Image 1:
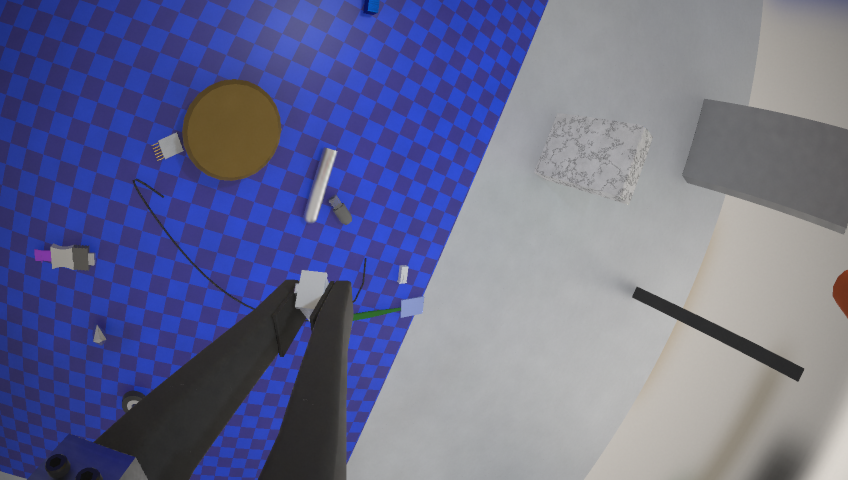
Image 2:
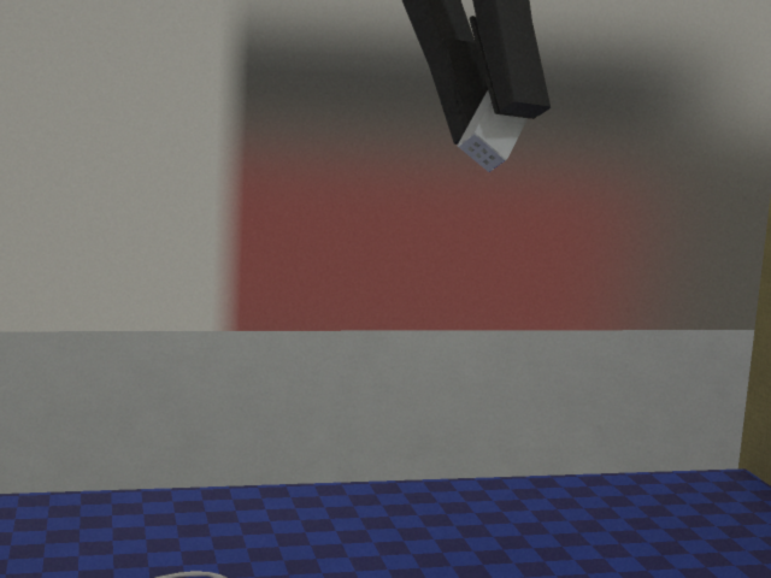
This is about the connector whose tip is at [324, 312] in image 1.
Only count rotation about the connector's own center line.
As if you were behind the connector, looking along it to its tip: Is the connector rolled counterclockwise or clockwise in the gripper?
clockwise
